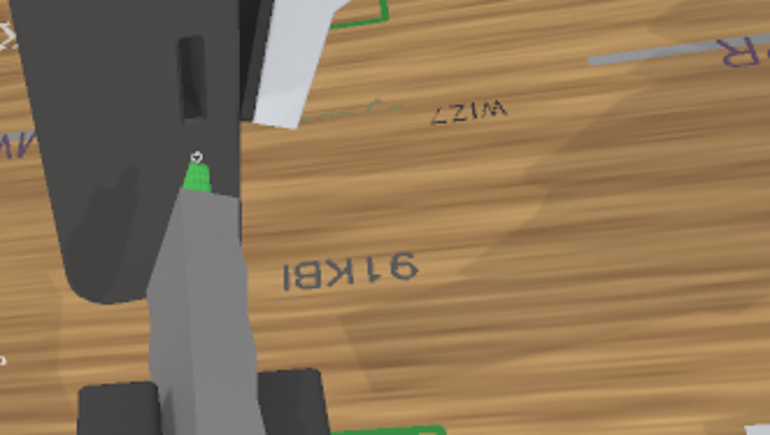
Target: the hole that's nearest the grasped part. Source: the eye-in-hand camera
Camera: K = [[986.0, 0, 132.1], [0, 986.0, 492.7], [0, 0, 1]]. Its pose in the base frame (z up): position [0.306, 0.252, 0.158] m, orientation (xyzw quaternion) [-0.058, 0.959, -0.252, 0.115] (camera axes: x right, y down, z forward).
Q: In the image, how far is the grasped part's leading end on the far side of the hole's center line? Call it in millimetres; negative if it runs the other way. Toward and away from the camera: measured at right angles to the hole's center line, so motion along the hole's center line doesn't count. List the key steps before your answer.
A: Tip at [186, 200], hole at [192, 81]
Gap along the axis ≈ 20.8 mm
Pushed straight in, it lands at [158, 99]
Its miss has a component of 4.9 px away from the camera
Scale that way ≈ 6.82 px/mm
Offset = 4.9 / 6.82 = 0.7 mm
=> 0.7
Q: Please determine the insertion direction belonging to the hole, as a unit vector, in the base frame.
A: [0.33, -0.94, -0.06]
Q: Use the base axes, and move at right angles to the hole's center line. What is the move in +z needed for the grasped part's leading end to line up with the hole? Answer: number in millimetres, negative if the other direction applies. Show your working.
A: Move right ≈ 4.8 mm, along [-0.94, -0.33, 0.09]
Move away from the camera ≈ -0.7 mm, along [-0.11, 0.03, -0.99]
z: 4.8 × 0.09 + -0.7 × -0.99 = 1.1 mm
=> 1.1
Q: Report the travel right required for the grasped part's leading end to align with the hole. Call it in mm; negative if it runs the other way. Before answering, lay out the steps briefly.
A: Tip at [186, 200], hole at [192, 81]
Gap along the axis ≈ 20.8 mm
Pushed straight in, it lands at [158, 99]
Its miss has a component of 37.7 px left
Scale that way ≈ 7.8 px/mm
Offset = 37.7 / 7.8 = 4.8 mm
=> 4.8
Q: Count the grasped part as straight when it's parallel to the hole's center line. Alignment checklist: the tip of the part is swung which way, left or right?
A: right
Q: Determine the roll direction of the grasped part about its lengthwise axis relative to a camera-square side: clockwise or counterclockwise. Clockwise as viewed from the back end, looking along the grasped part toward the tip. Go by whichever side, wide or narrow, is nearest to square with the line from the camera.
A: clockwise
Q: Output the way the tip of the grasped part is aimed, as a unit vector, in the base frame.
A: [0.20, -0.98, -0.08]
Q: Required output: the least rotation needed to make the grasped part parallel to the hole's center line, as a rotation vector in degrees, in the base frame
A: [-1, -1, 8]
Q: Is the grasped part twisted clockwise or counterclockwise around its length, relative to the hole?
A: clockwise
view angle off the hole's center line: 34 degrees
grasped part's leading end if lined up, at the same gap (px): [224, 181]
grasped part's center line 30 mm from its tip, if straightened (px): [239, 388]
